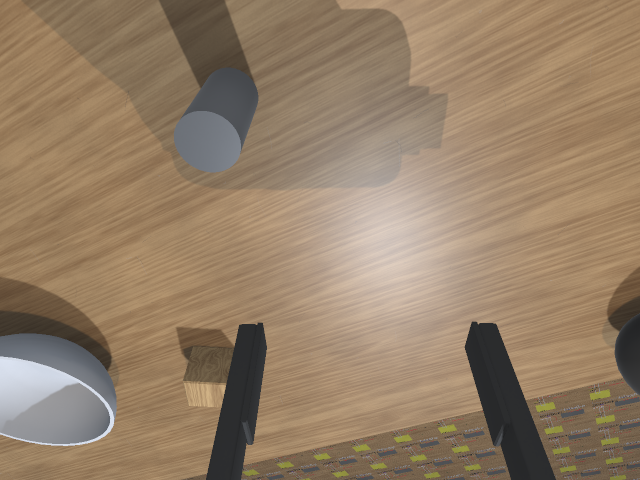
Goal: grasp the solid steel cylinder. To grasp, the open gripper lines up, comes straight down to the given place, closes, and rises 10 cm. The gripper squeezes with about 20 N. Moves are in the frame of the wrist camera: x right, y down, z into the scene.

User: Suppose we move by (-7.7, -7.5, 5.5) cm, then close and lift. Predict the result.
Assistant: It slips out as the fingers close.

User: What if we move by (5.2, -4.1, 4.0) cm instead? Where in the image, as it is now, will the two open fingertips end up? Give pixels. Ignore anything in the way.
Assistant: (396, 219) and (557, 217)

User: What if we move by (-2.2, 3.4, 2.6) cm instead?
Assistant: (219, 404) and (390, 405)
